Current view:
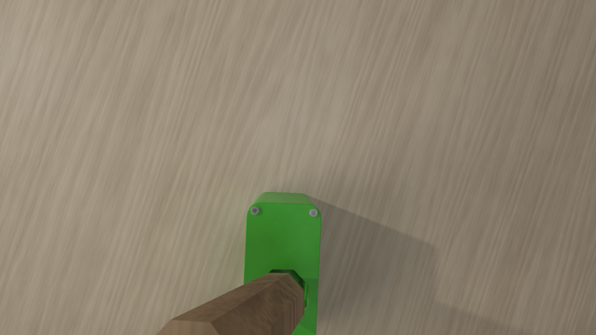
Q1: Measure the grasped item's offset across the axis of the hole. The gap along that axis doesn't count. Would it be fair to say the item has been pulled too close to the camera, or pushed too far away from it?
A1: pulled

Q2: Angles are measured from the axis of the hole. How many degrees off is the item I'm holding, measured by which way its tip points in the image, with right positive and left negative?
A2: 16°

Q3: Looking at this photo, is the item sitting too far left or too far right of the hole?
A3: It's sitting too far left.

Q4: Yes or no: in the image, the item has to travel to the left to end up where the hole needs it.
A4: No

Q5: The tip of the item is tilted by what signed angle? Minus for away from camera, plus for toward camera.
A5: -14°

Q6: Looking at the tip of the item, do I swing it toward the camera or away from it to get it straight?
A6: Toward
